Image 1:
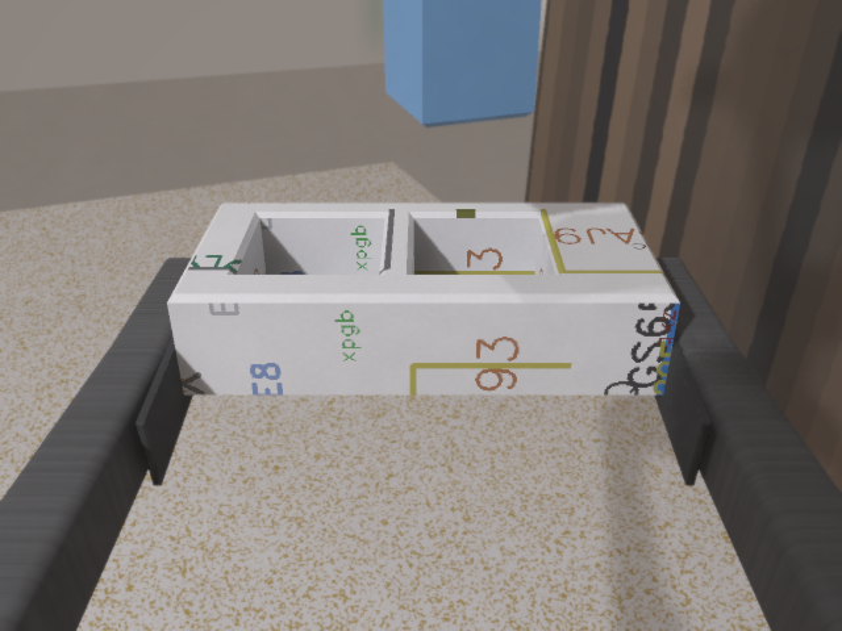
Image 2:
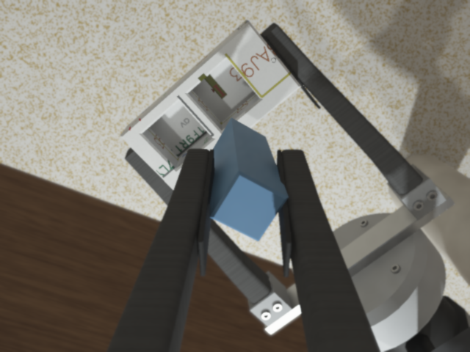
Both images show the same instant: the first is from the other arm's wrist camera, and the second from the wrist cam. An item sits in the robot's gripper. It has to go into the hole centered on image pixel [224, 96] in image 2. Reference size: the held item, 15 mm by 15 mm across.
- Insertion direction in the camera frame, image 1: [0.00, 0.86, 0.50]
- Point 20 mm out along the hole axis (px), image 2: (225, 106)
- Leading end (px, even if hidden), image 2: (238, 143)
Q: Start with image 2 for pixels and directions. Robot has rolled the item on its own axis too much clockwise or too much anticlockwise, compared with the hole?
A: anticlockwise
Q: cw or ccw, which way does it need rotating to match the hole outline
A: cw
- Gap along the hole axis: 25.8 mm
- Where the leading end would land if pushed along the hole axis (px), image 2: (235, 126)
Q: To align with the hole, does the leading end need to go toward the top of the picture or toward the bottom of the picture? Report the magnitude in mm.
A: Up, 13.1 mm
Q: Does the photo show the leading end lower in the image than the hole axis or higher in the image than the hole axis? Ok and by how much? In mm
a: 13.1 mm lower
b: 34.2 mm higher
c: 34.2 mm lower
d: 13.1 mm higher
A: a
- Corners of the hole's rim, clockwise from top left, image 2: (187, 93), (226, 59), (260, 98), (221, 131)
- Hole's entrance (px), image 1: (480, 240)
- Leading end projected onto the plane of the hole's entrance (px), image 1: (453, 279)
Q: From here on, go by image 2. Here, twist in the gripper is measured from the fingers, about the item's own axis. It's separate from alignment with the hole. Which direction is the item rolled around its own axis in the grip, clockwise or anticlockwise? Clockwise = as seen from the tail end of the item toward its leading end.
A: Clockwise
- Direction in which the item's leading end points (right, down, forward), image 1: [0.00, 0.86, 0.50]
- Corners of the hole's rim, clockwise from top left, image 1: (413, 213), (539, 213), (556, 272), (412, 272)
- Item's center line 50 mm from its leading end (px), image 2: (246, 195)
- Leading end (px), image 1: (456, 107)
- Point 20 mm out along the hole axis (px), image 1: (484, 119)
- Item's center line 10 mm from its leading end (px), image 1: (458, 28)
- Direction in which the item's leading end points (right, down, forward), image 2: [-0.04, -0.34, 0.94]
